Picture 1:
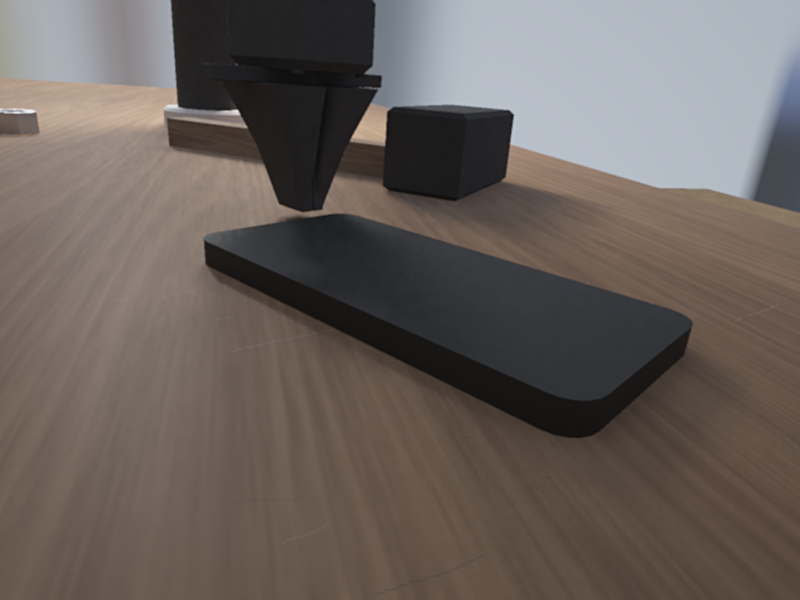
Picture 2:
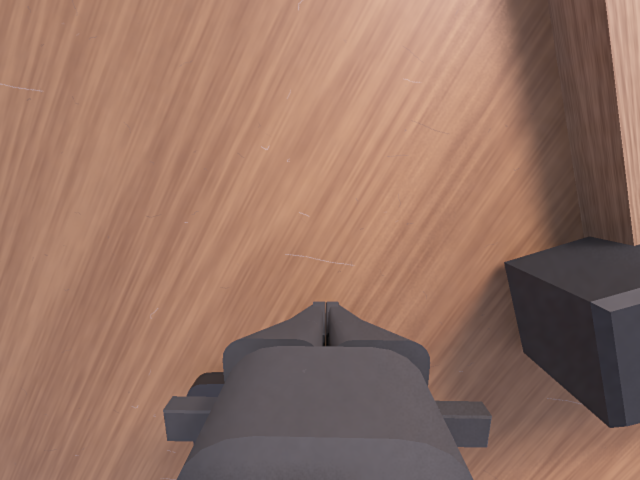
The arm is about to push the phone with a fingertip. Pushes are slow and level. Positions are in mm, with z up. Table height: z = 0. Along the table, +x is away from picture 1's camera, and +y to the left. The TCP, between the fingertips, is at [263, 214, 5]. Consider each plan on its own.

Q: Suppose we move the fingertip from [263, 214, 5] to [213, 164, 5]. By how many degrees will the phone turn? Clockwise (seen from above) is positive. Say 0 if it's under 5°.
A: 11

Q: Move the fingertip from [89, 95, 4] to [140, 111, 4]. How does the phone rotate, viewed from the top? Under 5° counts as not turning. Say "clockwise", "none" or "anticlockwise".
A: anticlockwise

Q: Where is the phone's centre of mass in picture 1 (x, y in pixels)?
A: [417, 285]

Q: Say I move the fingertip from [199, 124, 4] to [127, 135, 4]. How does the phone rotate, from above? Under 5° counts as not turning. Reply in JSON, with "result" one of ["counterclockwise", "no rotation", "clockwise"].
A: {"result": "clockwise"}

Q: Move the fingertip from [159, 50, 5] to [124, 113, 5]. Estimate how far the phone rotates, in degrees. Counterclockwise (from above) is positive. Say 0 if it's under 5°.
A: -22

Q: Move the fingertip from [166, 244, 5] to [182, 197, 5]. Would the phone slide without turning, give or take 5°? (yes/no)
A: no

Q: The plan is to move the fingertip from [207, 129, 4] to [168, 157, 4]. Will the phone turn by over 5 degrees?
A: No.

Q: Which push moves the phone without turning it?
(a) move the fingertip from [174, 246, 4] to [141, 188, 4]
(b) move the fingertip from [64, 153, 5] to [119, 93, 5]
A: (a)

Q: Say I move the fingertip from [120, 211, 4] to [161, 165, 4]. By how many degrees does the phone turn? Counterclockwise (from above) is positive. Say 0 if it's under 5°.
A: 0

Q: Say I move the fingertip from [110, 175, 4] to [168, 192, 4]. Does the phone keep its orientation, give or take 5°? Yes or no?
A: No
